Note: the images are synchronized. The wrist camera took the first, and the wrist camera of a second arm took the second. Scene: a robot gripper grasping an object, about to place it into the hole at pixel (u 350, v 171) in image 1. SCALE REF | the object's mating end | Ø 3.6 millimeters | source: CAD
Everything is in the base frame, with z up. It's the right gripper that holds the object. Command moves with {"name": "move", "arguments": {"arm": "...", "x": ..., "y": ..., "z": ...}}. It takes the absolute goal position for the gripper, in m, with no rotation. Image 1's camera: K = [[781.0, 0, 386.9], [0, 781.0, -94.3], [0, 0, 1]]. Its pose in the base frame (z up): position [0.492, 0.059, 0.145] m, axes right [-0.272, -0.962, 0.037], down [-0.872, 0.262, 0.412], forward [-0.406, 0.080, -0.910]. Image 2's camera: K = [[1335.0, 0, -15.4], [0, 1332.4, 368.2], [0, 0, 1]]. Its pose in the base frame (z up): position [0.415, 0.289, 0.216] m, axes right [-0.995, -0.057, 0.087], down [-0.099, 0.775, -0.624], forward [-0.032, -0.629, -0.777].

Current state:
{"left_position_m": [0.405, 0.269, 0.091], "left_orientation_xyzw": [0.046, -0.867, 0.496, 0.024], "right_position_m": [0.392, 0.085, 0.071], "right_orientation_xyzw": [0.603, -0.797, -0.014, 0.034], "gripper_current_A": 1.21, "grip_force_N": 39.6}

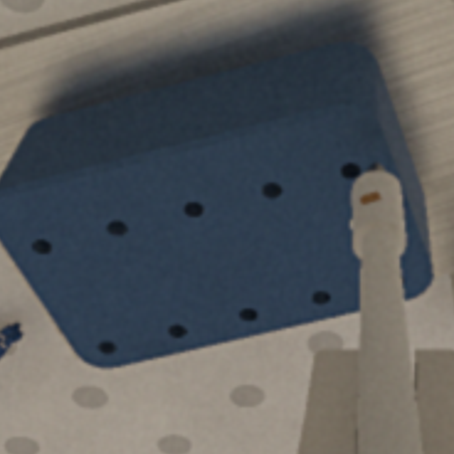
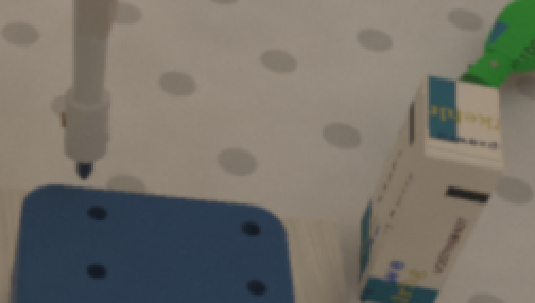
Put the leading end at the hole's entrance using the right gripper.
{"name": "move", "arguments": {"arm": "right", "x": 0.389, "y": 0.091, "z": 0.067}}

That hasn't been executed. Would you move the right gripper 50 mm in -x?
{"name": "move", "arguments": {"arm": "right", "x": 0.342, "y": 0.085, "z": 0.071}}
